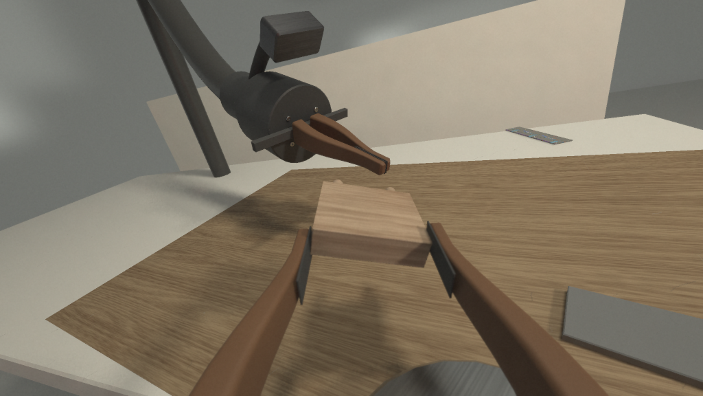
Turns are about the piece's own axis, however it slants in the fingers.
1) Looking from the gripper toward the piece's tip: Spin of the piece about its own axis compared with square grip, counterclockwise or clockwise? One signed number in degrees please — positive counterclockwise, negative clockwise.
-11.6
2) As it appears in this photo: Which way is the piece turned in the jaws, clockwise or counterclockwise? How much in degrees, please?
clockwise, 11.6 degrees
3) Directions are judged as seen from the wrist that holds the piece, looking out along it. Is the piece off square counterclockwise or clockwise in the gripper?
clockwise
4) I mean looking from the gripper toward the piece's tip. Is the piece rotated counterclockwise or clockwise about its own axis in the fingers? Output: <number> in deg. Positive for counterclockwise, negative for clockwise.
-11.6
